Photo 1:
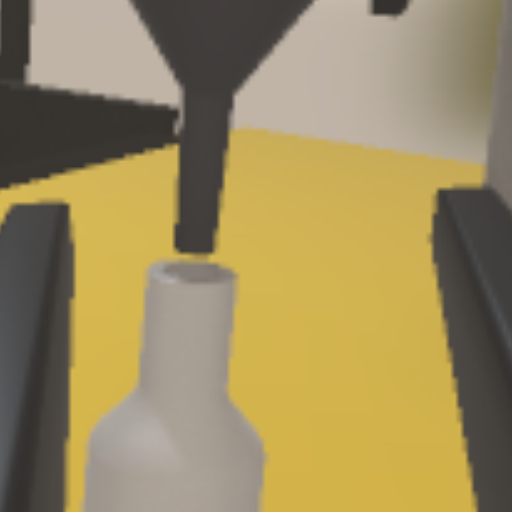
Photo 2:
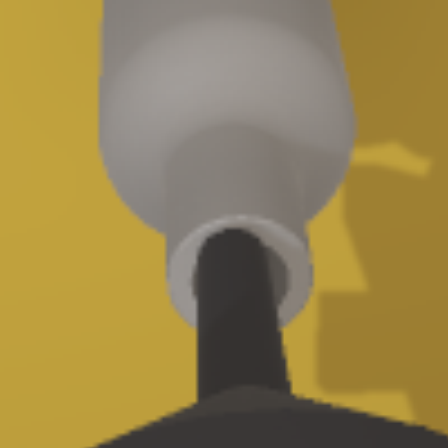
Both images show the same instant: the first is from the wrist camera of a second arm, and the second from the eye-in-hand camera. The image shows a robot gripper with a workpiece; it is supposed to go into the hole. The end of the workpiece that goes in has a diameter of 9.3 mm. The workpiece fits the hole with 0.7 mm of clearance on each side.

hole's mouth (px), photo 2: (240, 282)
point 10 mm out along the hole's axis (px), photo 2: (245, 334)
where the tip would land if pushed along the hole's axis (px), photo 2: (231, 245)
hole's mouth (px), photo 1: (192, 271)
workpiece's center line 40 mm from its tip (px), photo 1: (213, 29)
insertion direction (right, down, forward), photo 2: [-0.06, -0.65, 0.76]
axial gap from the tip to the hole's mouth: 2.7 mm
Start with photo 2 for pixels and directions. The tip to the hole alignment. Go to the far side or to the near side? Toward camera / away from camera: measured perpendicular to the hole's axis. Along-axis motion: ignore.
far side
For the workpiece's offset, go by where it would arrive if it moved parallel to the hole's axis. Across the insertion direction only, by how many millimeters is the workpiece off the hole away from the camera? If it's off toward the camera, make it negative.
-4.8 mm
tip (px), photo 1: (194, 249)
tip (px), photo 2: (232, 258)
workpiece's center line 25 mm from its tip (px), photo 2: (244, 401)
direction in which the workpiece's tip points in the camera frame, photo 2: [-0.06, -0.65, 0.76]
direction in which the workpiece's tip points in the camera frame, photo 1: [-0.09, 0.98, 0.18]
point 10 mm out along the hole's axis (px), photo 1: (197, 216)
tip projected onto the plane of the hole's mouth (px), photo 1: (193, 264)
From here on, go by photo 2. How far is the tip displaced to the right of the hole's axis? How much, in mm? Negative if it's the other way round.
-0.6
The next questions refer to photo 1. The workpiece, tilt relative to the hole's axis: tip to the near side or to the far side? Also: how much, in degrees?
0 deg
